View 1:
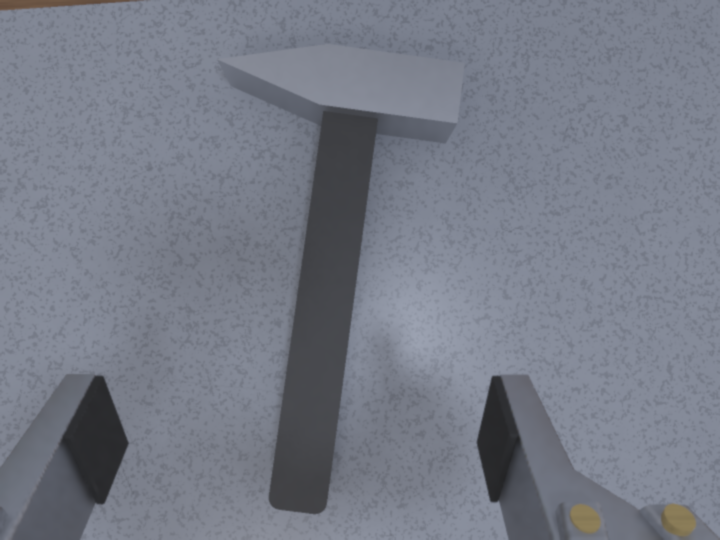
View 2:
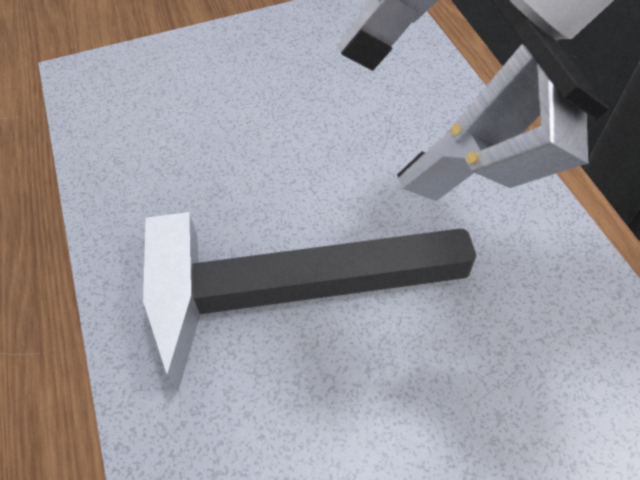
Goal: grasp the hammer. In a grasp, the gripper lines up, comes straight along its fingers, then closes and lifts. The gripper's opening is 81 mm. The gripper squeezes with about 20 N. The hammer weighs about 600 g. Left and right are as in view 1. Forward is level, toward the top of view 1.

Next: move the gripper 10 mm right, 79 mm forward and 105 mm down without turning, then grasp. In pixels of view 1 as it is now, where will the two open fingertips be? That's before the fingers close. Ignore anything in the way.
[253, 178] and [440, 180]

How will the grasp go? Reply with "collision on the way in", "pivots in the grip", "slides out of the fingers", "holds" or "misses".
misses

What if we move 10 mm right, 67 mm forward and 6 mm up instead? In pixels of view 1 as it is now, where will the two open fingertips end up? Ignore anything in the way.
[162, 103] and [527, 107]

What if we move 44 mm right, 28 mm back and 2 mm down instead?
[316, 538] and [677, 535]

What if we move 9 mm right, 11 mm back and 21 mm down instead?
[185, 438] and [495, 437]

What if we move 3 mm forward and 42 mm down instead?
[180, 374] and [449, 374]

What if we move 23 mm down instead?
[155, 394] and [461, 394]

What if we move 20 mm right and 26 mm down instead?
[234, 392] and [531, 391]
